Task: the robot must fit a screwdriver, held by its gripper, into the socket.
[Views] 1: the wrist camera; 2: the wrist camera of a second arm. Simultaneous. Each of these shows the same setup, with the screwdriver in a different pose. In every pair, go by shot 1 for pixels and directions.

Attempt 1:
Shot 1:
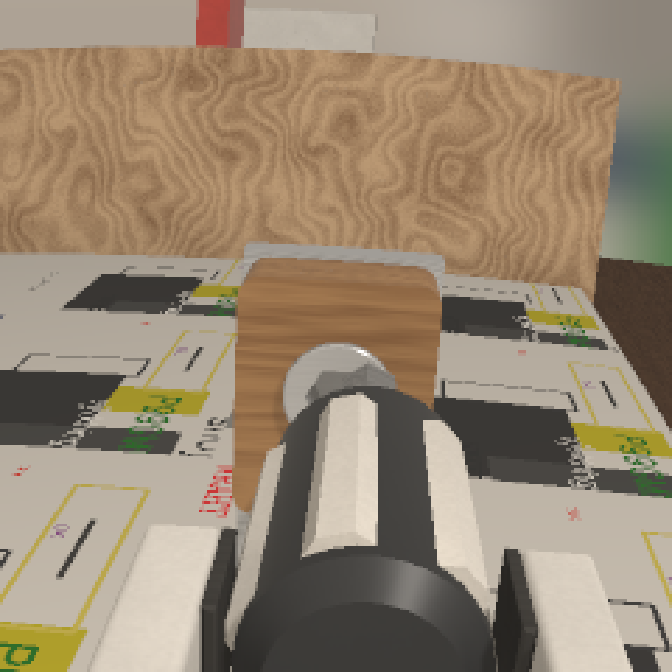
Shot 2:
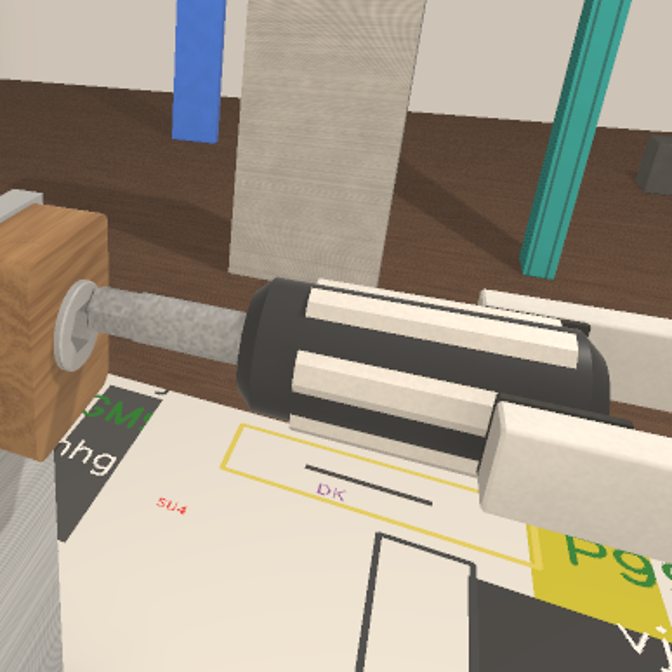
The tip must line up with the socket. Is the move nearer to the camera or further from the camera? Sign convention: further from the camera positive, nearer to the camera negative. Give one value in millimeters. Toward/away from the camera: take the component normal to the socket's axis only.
1.8
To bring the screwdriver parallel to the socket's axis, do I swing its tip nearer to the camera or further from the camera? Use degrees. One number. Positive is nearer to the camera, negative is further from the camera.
0
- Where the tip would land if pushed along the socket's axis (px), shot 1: [369, 390]
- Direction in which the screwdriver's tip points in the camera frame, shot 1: [0.04, -0.51, 0.86]
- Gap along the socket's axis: 0.1 mm

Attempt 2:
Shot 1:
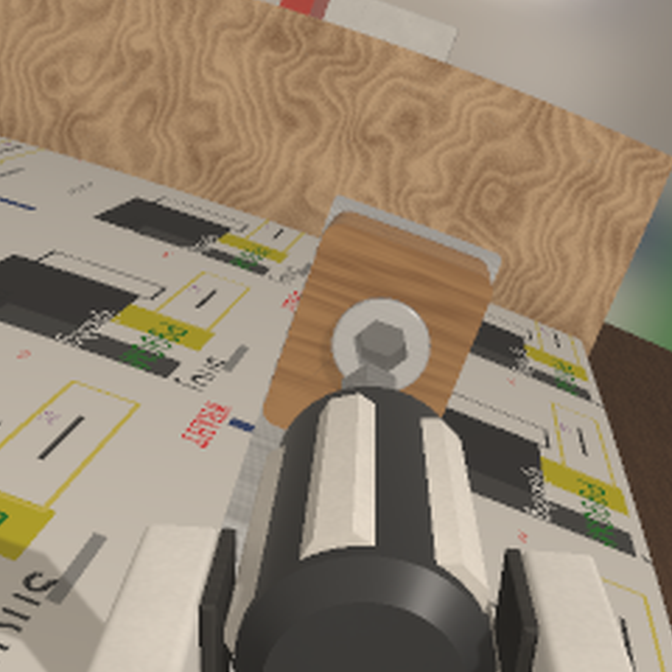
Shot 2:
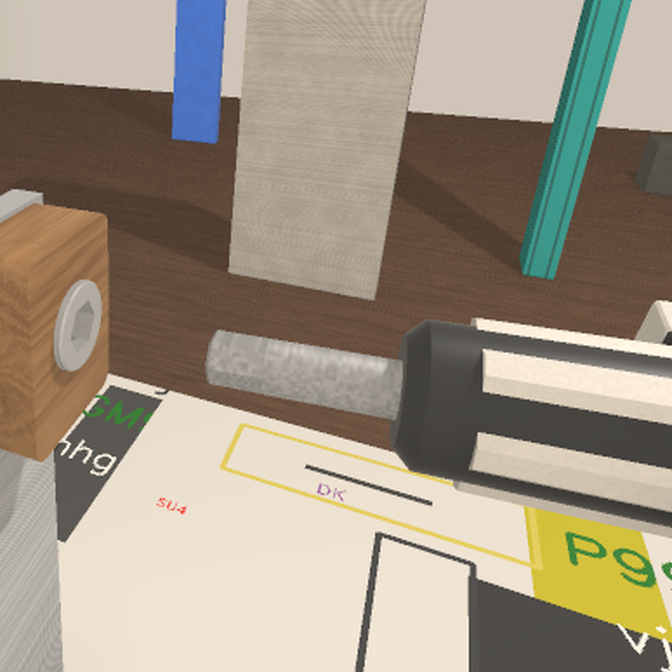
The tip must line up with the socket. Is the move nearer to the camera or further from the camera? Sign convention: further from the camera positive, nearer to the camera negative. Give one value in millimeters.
0.0
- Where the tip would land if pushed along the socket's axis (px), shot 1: [379, 347]
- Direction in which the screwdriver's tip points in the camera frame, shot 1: [0.04, -0.51, 0.86]
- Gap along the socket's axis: 26.2 mm

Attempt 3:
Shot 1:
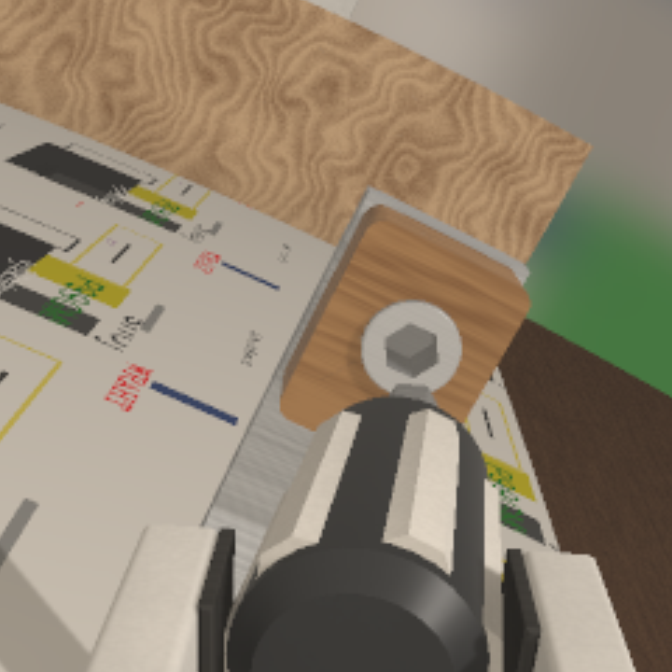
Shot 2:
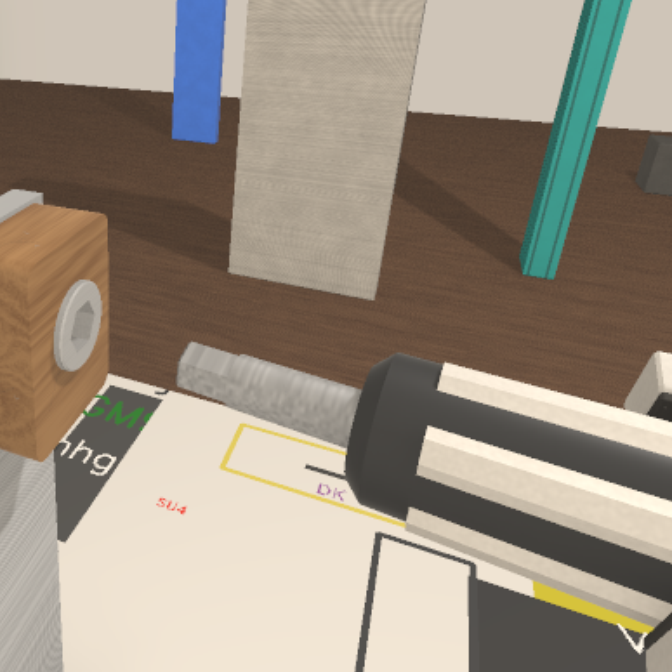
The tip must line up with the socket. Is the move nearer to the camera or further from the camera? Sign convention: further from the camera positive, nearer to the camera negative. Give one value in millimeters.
-2.5
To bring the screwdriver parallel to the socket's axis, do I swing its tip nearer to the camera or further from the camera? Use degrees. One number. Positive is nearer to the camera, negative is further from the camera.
5
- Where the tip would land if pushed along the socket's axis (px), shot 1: [403, 365]
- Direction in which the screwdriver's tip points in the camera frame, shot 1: [0.13, -0.47, 0.87]
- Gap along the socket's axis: 21.5 mm
